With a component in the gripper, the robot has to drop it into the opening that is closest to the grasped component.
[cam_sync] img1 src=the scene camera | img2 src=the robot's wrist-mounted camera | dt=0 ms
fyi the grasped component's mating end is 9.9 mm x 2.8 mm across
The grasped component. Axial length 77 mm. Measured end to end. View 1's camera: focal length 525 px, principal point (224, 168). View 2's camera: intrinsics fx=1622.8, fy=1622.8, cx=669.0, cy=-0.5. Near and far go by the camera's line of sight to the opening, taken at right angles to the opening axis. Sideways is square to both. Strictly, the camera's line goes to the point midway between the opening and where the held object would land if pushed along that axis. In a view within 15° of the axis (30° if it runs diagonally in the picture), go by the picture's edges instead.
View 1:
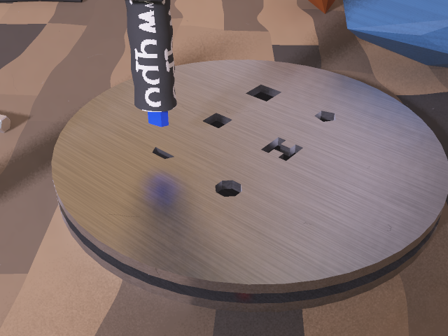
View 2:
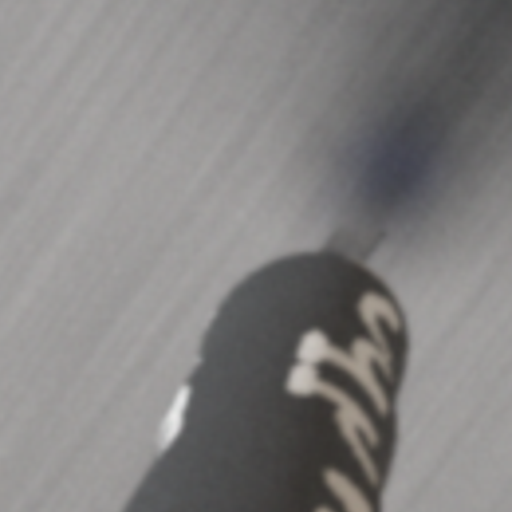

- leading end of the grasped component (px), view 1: (157, 124)
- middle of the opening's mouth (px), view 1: (161, 153)
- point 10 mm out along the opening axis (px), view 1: (160, 134)
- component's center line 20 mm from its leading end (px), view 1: (153, 78)
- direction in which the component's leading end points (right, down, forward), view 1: [0.01, 0.86, 0.51]
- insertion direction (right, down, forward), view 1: [-0.01, 0.81, 0.58]
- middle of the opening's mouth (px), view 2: (333, 269)
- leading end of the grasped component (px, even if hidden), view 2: (316, 316)
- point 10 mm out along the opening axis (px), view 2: (311, 311)
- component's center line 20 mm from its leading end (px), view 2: (286, 420)
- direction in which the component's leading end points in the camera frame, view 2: [-0.11, -0.18, 0.98]
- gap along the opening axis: 14.1 mm
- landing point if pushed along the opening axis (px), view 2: (346, 256)
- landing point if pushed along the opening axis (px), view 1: (159, 152)

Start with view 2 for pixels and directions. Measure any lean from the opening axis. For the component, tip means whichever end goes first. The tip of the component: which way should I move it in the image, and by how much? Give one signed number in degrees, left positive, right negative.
-4.0°

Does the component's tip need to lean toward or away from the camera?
It needs to lean toward the camera.

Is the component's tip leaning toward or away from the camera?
It's leaning away from the camera.

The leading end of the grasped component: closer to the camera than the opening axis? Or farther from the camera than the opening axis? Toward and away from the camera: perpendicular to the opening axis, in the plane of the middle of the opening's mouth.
closer

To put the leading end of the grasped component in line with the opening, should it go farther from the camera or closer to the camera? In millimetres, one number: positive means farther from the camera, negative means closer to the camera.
1.7

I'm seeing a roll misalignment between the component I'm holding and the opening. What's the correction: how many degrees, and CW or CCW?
7.2° CW

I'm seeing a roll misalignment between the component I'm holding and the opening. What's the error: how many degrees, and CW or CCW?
7.2° CCW

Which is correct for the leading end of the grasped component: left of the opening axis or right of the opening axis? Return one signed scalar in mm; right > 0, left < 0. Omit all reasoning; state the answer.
0.5
